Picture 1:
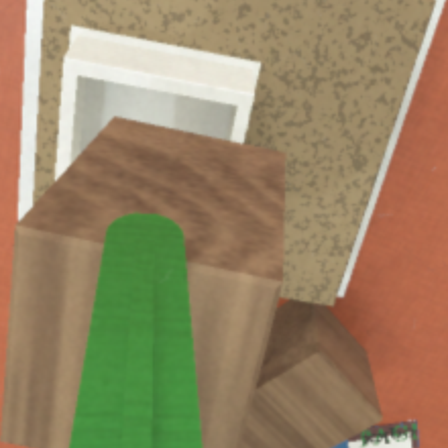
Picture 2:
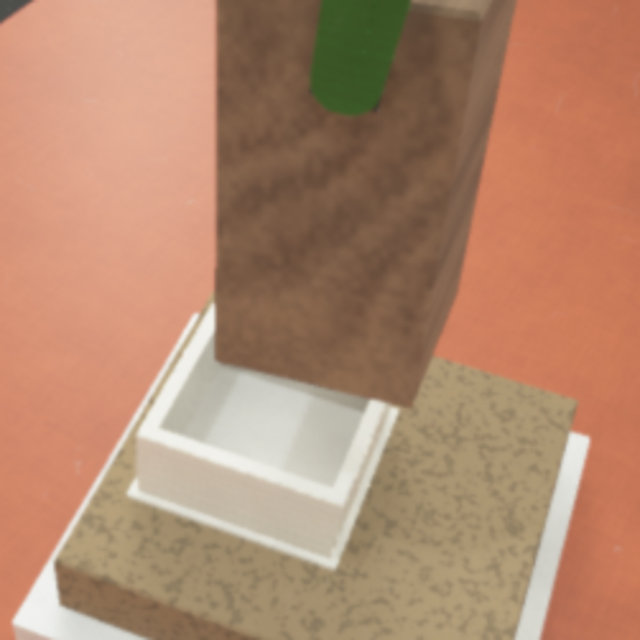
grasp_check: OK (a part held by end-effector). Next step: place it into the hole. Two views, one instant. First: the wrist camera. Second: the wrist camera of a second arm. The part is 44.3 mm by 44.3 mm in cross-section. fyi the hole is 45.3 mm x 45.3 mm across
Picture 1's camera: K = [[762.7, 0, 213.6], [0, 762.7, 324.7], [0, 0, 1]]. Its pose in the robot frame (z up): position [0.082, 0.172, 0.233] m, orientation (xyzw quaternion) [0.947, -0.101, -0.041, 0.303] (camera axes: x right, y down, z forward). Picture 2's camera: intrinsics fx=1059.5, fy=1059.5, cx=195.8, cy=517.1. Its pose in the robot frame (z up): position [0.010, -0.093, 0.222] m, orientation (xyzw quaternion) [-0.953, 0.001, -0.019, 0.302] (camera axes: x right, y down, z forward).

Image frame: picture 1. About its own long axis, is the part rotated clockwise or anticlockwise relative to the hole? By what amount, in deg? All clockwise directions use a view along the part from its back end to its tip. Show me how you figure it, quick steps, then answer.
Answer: Across its tip, its midline runs from (108, 198) to (263, 230)
Matched to the hole, that would run from (108, 197) to (262, 231)
So it's rolled about 0°
Final answer: 0 deg

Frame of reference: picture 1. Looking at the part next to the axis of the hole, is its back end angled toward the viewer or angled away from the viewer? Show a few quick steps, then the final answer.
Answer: Tip at (185, 214)
10 mm back along its center line: (181, 227)
If it were straight, that would be at (184, 232)
The difference has a component of 4.1 px toward the viewer
At about 3.44 px/mm, that's 4.1 / 3.44 = 1.2 mm
Its back end leans asin(1.2 / 10) = 7° that way, so its tip points away from the viewer
Final answer: toward

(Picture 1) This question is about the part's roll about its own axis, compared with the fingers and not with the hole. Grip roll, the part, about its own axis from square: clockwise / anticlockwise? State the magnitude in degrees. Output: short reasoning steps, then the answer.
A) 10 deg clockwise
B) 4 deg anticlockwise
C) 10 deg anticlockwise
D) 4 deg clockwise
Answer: Across its tip, its midline runs from (108, 198) to (263, 230)
Square in the fingers, that would run from (107, 203) to (264, 225)
So it's rolled about 4° clockwise
Final answer: D

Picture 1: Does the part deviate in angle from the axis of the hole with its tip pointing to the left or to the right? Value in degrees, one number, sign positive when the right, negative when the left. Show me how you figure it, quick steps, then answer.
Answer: Tip at (185, 214)
10 mm back along its center line: (181, 227)
If it were straight, that would be at (184, 232)
The difference has a component of 3.7 px to the left
At about 3.9 px/mm, that's 3.7 / 3.9 = 0.9 mm
Its back end leans asin(0.9 / 10) = 5° that way, so its tip points to the right
Final answer: 5

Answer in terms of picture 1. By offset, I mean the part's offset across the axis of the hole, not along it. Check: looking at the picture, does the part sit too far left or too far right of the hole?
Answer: Too far right
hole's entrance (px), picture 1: (147, 165)
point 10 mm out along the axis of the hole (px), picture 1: (144, 179)
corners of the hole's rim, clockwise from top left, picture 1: (77, 74), (238, 105), (208, 243), (65, 219)
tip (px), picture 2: (339, 330)
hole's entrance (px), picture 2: (275, 393)
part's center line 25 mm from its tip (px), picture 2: (350, 233)
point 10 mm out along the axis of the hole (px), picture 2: (279, 365)
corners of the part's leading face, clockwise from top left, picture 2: (282, 263), (451, 299), (407, 408), (220, 362)
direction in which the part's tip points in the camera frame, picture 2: [0.01, 0.69, 0.72]
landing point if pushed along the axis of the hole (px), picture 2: (323, 408)
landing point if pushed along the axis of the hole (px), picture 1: (189, 172)
